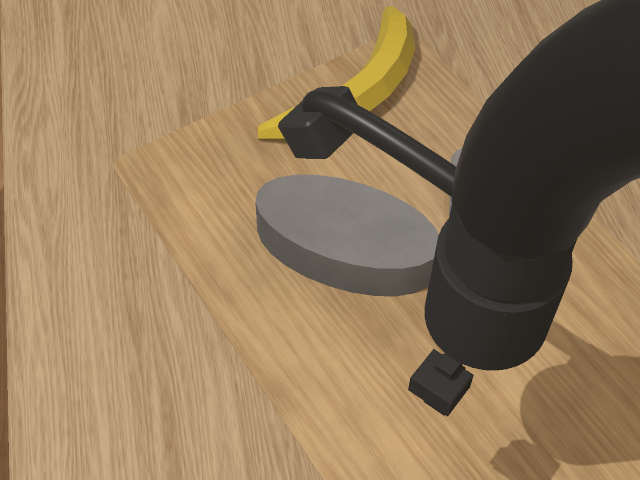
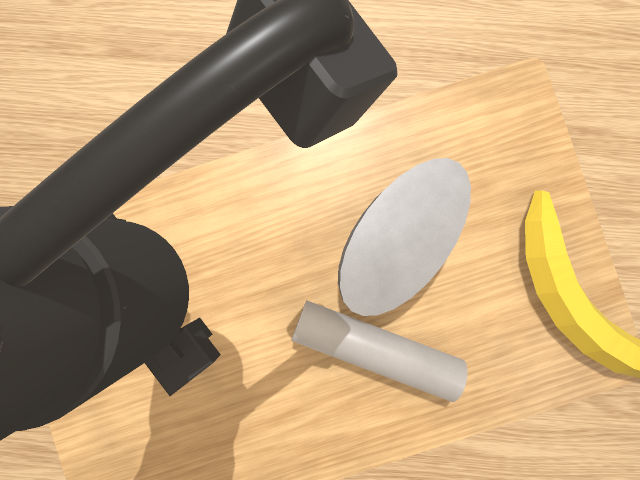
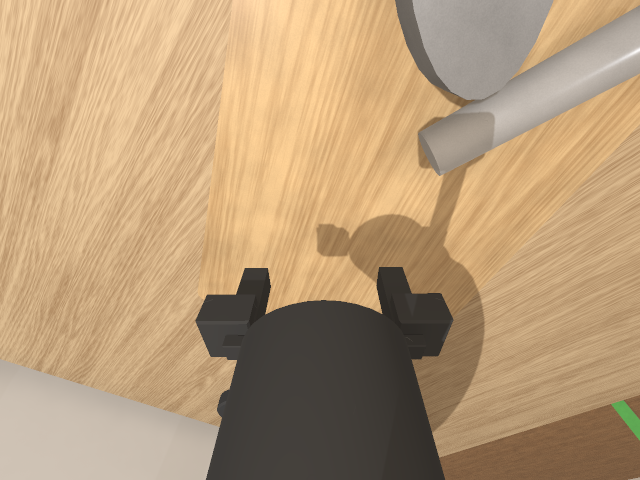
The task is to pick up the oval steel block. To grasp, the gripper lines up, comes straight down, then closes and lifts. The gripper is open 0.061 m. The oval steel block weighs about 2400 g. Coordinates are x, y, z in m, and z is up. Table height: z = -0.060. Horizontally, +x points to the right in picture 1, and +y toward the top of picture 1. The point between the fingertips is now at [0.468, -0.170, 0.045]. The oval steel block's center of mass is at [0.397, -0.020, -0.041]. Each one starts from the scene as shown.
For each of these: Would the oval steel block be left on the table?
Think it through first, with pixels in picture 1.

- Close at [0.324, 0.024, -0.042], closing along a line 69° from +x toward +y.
Open fingertips: [236, 217] and [266, 159]
Their height above the table: 0.018 m
Way in: clear.
Between the pads: nothing. They close 0.005 m to the side of it.
Answer: Yes

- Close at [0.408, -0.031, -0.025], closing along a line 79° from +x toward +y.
Open fingertips: [355, 269] and [370, 202]
Their height above the table: 0.035 m
Way in: a finger hits the oval steel block at [362, 198].
Answer: Yes
